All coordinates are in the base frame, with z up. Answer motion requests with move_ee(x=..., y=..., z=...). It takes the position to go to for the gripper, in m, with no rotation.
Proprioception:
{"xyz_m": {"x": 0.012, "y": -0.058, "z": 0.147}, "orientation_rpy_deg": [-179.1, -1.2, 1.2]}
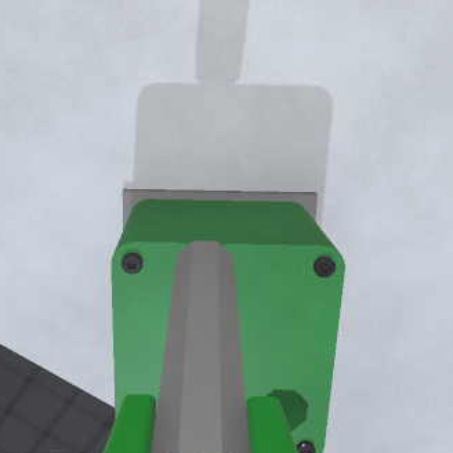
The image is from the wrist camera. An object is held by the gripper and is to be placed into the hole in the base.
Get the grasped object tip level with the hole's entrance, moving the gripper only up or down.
move_ee(x=0.012, y=-0.058, z=0.137)
